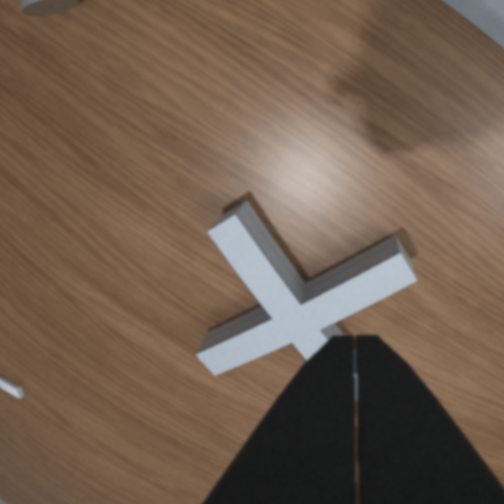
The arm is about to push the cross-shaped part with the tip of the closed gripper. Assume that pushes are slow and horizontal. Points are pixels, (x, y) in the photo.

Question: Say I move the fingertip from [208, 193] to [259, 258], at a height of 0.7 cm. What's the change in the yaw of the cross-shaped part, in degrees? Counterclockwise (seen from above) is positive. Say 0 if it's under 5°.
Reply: 0
